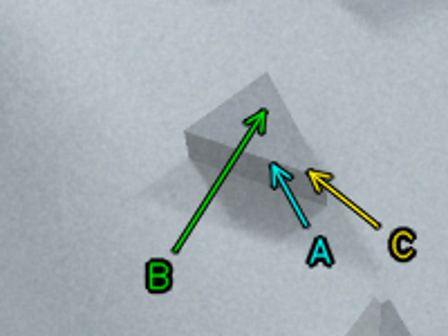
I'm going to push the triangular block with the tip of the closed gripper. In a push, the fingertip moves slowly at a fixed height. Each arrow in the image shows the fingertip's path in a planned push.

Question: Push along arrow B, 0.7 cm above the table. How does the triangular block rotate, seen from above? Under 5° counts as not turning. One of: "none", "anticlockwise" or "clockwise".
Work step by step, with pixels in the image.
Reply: The push goes from (175, 250) to (263, 112).
In the image, it goes mostly up.
The center of mass is at (259, 139). Projected to the push's height, it's at (260, 143).
The push's line passes left of the center of mass.
Pushing up, left of the center of mass, turns it clockwise.
Answer: clockwise
